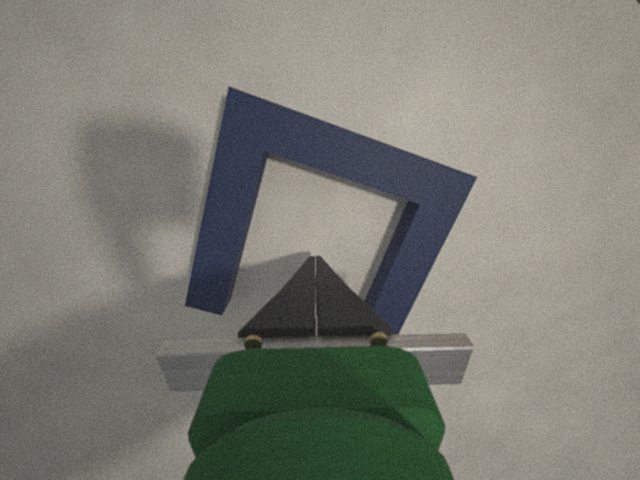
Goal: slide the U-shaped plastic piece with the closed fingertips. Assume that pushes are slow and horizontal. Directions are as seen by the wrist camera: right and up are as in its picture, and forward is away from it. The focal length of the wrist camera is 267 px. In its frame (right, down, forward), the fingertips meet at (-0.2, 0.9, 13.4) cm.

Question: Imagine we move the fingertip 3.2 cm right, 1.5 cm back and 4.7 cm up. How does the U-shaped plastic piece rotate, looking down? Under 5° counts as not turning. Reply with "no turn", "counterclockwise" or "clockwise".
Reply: no turn
